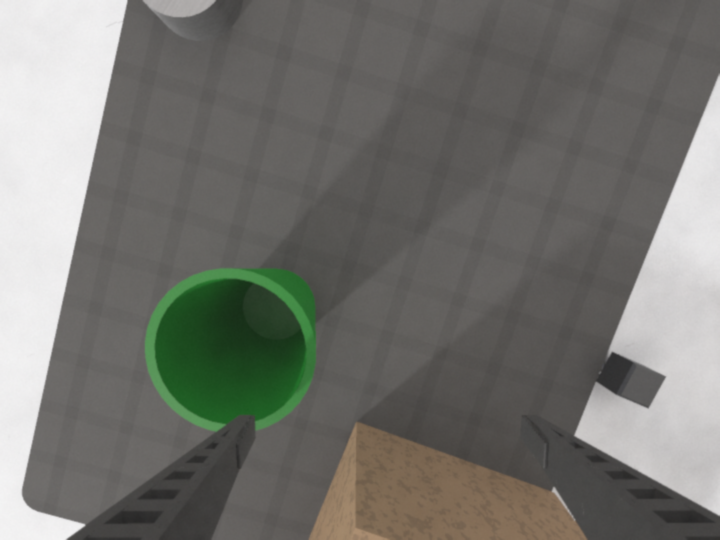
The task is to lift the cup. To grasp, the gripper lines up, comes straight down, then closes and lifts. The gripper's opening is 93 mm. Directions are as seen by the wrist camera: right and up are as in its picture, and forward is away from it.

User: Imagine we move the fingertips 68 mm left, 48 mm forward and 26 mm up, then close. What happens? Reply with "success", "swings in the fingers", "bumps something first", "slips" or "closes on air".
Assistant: success
